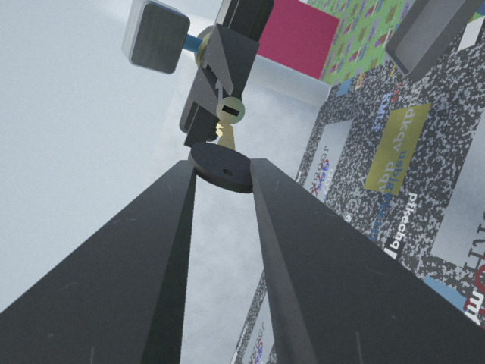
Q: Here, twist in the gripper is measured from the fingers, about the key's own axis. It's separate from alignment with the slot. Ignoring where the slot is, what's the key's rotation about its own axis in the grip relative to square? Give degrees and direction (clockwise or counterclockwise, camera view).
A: 22.5° clockwise
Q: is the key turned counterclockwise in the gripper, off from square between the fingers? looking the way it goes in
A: no
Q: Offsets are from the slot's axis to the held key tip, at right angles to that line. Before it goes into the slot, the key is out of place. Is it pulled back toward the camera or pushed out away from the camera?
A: Pushed out
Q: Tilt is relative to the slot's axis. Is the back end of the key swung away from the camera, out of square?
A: No
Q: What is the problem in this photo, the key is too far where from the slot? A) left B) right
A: A
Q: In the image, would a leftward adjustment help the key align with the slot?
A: No
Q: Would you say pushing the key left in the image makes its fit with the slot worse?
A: Yes
